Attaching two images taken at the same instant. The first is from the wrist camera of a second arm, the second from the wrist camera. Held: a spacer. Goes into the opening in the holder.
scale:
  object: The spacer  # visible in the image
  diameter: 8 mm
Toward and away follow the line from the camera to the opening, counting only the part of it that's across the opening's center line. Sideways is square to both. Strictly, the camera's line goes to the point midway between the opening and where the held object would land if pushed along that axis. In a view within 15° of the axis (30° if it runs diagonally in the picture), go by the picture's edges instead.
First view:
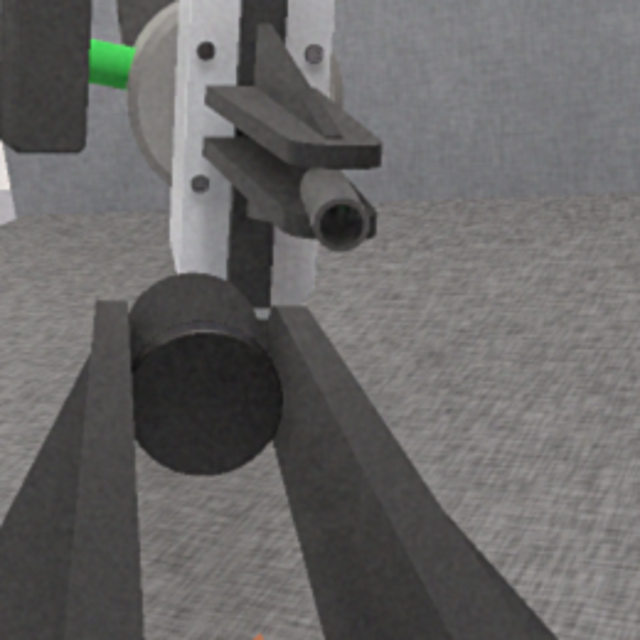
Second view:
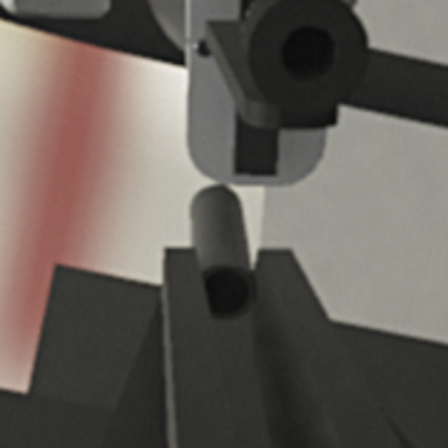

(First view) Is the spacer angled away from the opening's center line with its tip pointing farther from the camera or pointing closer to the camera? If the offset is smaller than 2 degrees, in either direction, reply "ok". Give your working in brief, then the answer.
Tip at (341,225)
20 mm back along its center line: (329,198)
If it were straight, that would be at (318,194)
The difference has a component of 7.6 px farther from the camera
At about 6.06 px/mm, that's 7.6 / 6.06 = 1.3 mm
Its back end leans asin(1.3 / 20) = 4° that way, so its tip points closer to the camera
Answer: closer

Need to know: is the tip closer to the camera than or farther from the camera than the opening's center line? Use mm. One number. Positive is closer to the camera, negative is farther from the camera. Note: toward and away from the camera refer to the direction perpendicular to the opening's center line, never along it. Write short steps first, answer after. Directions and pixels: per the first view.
Tip at (341,225), opening at (191,337)
Gap along the axis ≈ 11.9 mm
Pushed straight in, it lands at (357,246)
Its miss has a component of 19.5 px closer to the camera
Scale that way ≈ 7.03 px/mm
Offset = 19.5 / 7.03 = 2.8 mm
Answer: 2.8

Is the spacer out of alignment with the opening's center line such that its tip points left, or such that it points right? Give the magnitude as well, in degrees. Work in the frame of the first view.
left, 4 degrees

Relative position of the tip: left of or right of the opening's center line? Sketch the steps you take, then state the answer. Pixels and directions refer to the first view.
Tip at (341,225), opening at (191,337)
Gap along the axis ≈ 11.9 mm
Pushed straight in, it lands at (357,246)
Its miss has a component of 188.4 px right
Scale that way ≈ 7.45 px/mm
Offset = 188.4 / 7.45 = 25.3 mm
Answer: right
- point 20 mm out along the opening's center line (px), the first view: (183,294)
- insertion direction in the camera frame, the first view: [-0.01, 0.26, -0.96]
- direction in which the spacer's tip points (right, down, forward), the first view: [-0.10, 0.23, -0.97]
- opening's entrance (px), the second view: (308,54)
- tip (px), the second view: (216,209)
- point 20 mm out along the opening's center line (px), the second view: (321,76)
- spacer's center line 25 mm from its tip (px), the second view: (223,277)
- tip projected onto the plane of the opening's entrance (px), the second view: (215,188)
